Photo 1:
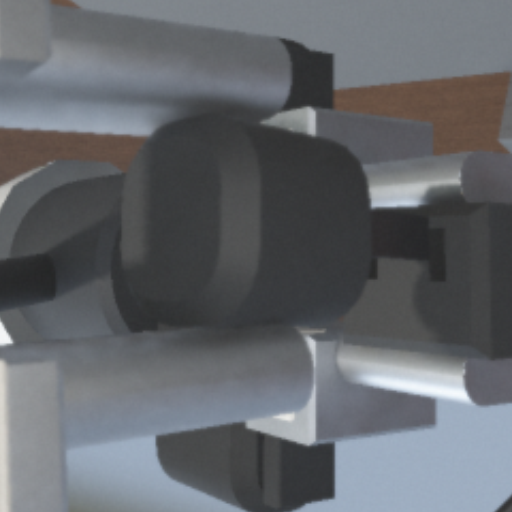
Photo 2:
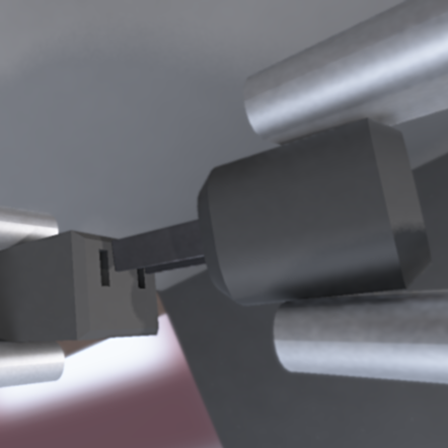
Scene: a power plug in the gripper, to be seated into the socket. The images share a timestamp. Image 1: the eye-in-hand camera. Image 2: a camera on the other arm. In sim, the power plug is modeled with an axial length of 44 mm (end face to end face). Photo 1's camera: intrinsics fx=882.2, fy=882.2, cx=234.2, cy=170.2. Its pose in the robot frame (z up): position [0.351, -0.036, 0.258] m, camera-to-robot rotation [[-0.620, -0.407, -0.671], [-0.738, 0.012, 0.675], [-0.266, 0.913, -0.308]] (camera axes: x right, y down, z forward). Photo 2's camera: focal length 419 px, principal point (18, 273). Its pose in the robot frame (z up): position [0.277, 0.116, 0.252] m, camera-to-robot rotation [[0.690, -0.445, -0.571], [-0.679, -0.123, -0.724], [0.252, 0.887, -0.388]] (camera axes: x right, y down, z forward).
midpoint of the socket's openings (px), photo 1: (402, 254)
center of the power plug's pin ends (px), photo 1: (388, 240)
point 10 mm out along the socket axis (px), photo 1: (357, 254)
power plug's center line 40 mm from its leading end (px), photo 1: (195, 220)
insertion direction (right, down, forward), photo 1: [0.77, 0.07, 0.64]
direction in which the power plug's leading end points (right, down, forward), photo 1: [0.69, 0.12, 0.72]
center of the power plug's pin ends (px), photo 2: (129, 258)
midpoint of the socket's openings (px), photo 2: (123, 269)
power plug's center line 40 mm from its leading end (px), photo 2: (376, 207)
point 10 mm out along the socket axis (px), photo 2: (165, 262)
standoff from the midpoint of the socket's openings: 2.3 mm
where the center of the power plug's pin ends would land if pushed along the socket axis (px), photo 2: (120, 260)
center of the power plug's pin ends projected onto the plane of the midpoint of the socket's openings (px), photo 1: (398, 241)
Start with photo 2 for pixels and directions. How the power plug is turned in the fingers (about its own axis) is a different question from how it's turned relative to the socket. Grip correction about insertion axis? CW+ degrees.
-2.8°
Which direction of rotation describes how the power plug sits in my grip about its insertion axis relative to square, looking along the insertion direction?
Clockwise
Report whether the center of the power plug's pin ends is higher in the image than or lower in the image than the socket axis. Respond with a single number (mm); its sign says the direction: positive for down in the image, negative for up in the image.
-2.1
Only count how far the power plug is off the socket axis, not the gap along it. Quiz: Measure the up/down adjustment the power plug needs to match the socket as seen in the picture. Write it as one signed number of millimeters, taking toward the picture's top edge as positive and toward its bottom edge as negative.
-2.1 mm
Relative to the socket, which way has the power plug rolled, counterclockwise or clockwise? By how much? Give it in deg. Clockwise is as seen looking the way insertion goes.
counterclockwise, 2.2 degrees
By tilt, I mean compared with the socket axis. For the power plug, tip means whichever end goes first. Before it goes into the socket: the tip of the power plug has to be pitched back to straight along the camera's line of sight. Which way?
Away from the lens
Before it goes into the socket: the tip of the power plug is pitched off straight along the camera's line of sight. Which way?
Toward the lens
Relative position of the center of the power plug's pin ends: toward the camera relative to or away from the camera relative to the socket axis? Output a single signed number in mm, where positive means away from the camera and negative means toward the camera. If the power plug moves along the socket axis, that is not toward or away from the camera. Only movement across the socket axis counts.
-0.3
